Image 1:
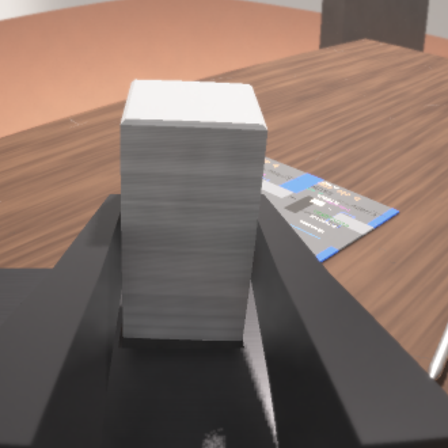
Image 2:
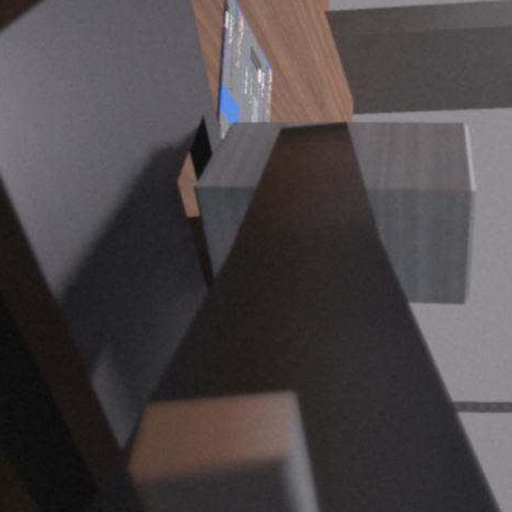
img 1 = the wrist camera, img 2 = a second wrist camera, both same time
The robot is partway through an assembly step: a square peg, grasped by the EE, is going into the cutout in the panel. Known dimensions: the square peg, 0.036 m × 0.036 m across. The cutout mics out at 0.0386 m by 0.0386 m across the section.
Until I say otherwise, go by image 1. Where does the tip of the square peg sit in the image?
(182, 305)
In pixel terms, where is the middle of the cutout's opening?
(180, 315)
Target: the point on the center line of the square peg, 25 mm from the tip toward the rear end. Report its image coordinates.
(186, 240)
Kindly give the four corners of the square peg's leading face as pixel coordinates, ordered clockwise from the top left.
(134, 274), (230, 277), (237, 341), (127, 337)
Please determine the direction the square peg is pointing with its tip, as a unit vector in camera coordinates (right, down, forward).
[-0.03, 0.86, 0.51]
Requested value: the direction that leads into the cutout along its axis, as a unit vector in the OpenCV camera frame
[0.01, 0.92, 0.39]
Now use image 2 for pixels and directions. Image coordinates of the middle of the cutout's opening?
(206, 202)
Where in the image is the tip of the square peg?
(222, 206)
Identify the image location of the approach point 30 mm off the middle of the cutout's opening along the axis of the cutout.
(309, 193)
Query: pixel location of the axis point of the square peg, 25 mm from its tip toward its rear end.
(308, 207)
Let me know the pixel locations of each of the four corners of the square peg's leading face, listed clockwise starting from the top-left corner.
(229, 127), (244, 220), (214, 289), (193, 187)
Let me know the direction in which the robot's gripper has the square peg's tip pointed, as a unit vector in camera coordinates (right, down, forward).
[-0.99, -0.01, 0.11]
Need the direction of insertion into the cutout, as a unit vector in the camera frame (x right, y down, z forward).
[-1.00, 0.09, 0.02]
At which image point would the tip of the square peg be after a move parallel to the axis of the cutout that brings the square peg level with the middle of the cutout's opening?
(206, 207)
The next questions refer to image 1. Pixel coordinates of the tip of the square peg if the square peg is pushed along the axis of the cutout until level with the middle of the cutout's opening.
(182, 318)
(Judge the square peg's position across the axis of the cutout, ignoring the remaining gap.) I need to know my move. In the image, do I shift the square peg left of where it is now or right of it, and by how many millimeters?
Left of it, 0.6 mm
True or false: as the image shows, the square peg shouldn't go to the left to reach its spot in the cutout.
False
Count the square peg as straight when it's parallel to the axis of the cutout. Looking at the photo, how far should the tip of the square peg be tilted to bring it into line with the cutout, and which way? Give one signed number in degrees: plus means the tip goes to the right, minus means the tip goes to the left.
2°
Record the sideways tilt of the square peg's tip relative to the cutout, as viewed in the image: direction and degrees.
Left, 2°
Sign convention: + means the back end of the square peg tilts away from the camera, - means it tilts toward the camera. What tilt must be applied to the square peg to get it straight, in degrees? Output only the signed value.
+8
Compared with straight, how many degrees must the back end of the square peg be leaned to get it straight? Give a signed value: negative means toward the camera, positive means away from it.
+8°
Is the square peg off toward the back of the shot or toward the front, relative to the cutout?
Toward the front
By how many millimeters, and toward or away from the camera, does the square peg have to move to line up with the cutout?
1.5 mm away from the camera.
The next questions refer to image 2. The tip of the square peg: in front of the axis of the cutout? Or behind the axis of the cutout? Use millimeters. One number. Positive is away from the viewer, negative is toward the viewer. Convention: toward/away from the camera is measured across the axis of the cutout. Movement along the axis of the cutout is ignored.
-0.9
